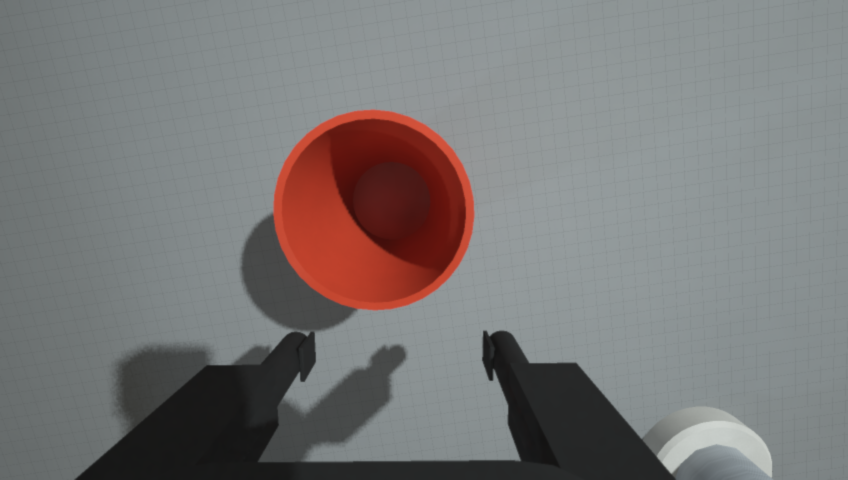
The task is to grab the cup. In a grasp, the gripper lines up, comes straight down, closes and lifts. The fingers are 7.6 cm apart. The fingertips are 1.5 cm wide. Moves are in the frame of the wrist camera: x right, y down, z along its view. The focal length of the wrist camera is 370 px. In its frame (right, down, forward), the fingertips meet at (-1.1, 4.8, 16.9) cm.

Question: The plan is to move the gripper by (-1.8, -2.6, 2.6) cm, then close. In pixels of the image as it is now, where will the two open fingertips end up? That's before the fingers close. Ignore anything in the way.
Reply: (296, 283) and (440, 282)

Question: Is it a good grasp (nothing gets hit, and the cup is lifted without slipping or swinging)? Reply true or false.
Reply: false

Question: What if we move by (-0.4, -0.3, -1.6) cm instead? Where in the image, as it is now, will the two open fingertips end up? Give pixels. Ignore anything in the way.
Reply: (294, 351) and (477, 350)

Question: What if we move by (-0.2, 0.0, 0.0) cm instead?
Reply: (312, 345) and (478, 344)
